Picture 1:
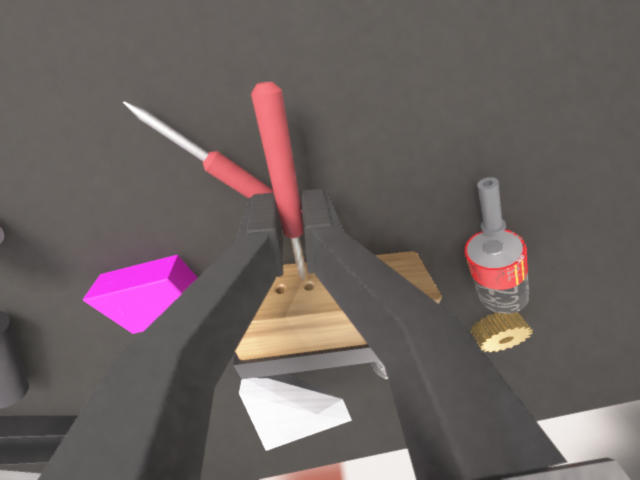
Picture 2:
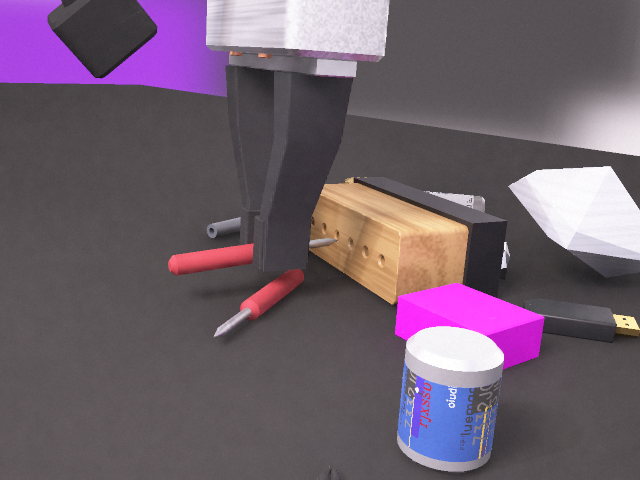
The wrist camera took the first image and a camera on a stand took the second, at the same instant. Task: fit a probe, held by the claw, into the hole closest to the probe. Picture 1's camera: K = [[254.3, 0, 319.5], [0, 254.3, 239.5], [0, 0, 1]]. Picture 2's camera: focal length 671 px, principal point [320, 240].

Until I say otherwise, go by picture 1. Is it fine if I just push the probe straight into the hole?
Not yet. Swing the probe's tail end 3 degrees right and 3 degrees closer to the camera, pivoting on its tip. Shift the probe 2.3 mm right and 2.8 mm farther from the camera. Then guide it straight in.
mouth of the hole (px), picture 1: [309, 285]
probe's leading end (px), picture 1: [303, 280]
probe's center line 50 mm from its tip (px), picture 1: [283, 180]
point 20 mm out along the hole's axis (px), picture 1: [306, 256]
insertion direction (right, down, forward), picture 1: [0.03, 0.75, 0.66]
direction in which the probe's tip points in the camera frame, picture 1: [0.09, 0.78, 0.62]
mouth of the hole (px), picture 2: [350, 243]
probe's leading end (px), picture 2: [338, 240]
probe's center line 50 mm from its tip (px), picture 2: [235, 256]
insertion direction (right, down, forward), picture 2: [0.90, -0.07, 0.43]
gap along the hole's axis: 7.7 mm
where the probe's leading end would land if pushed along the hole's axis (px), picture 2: [353, 239]
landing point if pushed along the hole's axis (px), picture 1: [304, 290]
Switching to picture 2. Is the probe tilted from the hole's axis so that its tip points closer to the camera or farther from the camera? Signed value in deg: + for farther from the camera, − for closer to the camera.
2
